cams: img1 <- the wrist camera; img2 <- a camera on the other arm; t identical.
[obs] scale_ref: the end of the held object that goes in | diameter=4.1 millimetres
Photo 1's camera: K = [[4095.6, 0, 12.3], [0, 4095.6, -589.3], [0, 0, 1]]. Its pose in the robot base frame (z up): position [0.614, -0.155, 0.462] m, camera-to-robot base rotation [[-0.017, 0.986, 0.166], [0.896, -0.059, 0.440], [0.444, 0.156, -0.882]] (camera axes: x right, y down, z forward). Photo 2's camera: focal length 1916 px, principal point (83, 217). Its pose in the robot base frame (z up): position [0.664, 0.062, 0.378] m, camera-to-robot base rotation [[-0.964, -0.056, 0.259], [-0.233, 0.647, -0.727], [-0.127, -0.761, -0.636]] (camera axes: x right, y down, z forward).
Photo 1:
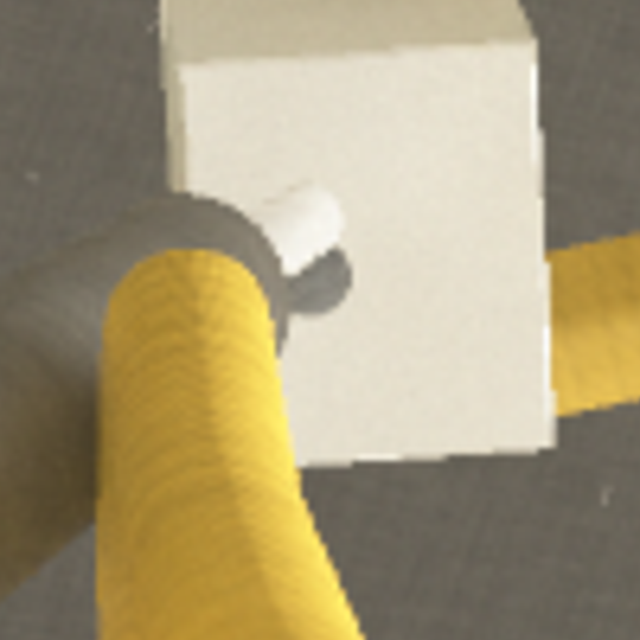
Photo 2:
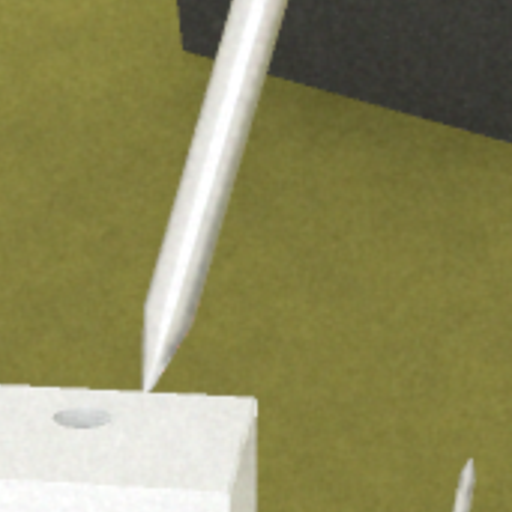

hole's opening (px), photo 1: (310, 277)
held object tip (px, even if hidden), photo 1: (324, 207)
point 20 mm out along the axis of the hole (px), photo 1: (340, 419)
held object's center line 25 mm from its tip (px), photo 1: (239, 264)
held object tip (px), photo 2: (146, 390)
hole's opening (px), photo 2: (82, 417)
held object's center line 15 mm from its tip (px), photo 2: (199, 208)
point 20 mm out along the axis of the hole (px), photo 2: (79, 175)
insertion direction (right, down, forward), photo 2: [0.01, 0.97, 0.26]
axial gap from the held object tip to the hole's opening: 2.9 mm
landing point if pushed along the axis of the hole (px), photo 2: (146, 424)
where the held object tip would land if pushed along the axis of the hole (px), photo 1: (320, 189)

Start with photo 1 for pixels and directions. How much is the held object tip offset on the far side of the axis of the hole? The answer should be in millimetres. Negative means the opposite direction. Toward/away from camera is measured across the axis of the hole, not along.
-5.1

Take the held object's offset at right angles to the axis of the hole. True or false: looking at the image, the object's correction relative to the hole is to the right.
False

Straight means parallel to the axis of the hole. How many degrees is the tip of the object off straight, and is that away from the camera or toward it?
17°, away from the camera

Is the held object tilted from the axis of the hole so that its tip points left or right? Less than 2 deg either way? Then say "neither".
right

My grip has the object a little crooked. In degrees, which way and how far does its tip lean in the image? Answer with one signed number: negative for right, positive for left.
-11°
